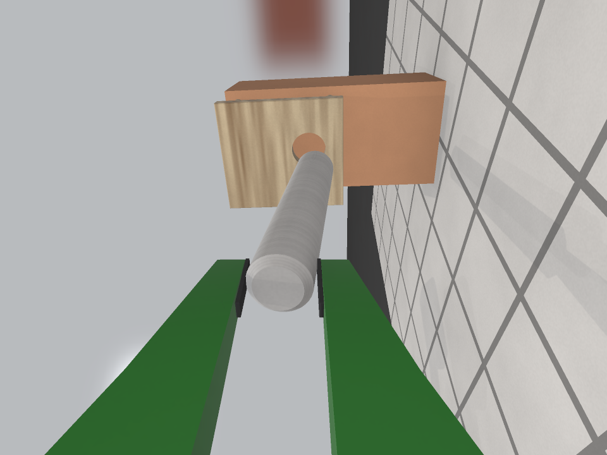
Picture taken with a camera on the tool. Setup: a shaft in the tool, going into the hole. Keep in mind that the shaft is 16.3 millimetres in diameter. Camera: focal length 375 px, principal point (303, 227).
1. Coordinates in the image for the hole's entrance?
(308, 149)

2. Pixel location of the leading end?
(315, 167)

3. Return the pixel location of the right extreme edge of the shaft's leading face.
(329, 168)

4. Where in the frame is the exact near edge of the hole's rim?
(309, 132)

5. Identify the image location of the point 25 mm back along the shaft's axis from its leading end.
(309, 186)

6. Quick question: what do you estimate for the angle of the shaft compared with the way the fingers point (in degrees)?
7.3

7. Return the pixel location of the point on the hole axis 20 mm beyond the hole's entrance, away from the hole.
(308, 162)

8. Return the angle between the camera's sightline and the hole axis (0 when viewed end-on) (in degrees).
16.2

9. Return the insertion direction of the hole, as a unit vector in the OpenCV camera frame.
[0.03, -0.47, 0.88]

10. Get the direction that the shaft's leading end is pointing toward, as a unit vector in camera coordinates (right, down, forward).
[0.12, -0.44, 0.89]

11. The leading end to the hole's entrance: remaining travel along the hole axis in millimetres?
21.1 mm

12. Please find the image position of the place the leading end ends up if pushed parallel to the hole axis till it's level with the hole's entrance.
(315, 153)

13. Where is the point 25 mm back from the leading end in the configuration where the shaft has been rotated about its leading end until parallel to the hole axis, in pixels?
(315, 188)

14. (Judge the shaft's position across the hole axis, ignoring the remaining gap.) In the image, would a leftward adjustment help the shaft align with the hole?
Yes

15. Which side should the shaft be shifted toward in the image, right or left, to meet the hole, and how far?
Left, 3.5 mm

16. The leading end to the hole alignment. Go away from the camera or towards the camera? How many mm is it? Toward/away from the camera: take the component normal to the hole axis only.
2.0 mm towards

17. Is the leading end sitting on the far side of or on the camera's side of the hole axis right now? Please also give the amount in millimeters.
2.0 mm to the far side

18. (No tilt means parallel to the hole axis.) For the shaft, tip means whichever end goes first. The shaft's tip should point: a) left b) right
a

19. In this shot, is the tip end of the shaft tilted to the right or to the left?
It's tilted to the right.

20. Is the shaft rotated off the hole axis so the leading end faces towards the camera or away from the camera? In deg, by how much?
1.3° away

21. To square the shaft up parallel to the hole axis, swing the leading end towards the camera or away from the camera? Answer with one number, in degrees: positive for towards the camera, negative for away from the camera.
1.3
